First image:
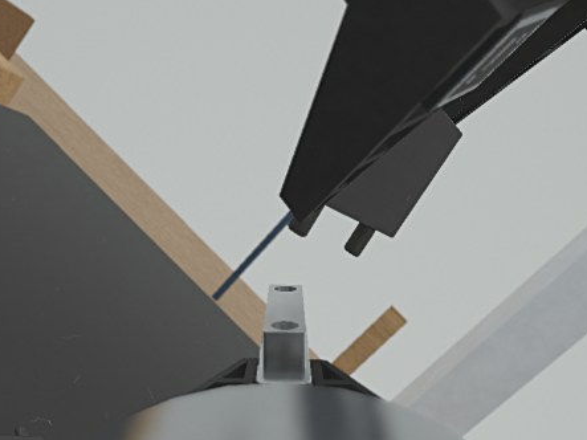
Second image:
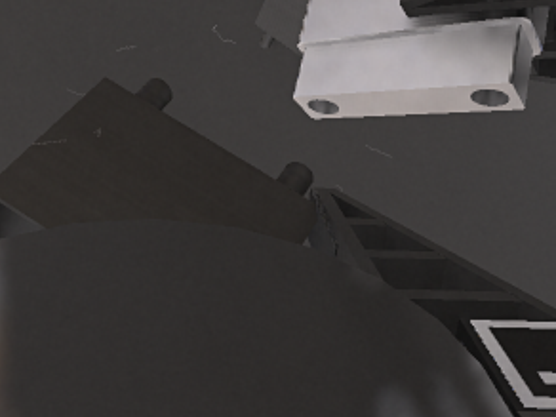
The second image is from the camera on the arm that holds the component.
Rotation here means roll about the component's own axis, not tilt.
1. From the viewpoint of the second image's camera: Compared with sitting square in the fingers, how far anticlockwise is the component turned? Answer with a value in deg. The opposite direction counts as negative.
-13
